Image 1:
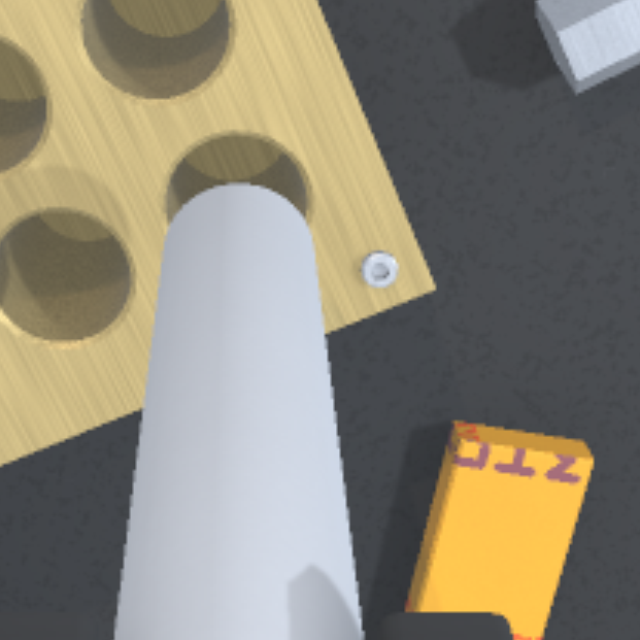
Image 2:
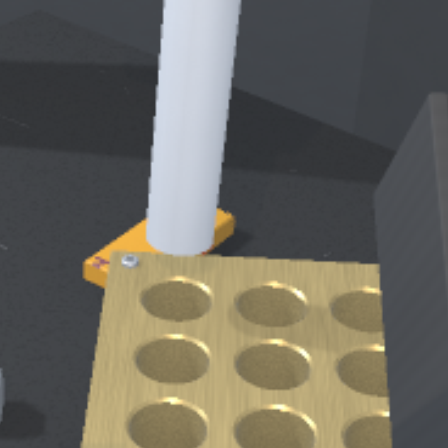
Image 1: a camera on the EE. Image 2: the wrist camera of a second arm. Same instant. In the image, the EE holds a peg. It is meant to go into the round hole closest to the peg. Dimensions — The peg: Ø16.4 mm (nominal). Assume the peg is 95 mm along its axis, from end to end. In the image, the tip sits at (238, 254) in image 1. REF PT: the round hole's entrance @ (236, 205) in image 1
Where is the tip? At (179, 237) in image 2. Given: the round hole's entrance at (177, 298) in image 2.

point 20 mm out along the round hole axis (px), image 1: (239, 261)
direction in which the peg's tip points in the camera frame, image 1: [0.00, -0.39, 0.92]
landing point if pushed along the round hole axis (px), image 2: (176, 299)
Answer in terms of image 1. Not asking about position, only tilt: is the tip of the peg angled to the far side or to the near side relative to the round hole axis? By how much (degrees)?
near side, 3.4 degrees
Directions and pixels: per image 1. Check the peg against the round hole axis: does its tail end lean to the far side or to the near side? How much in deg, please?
far side, 3.4 degrees
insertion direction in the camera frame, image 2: [0.00, 0.81, 0.59]
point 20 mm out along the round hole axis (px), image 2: (180, 233)
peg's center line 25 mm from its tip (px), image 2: (188, 146)
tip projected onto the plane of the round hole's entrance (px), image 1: (235, 202)
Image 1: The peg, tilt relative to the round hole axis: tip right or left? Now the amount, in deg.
right, 1.3 degrees
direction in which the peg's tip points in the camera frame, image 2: [-0.04, 0.83, 0.55]
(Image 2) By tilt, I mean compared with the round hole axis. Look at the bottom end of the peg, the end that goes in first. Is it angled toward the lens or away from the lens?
toward
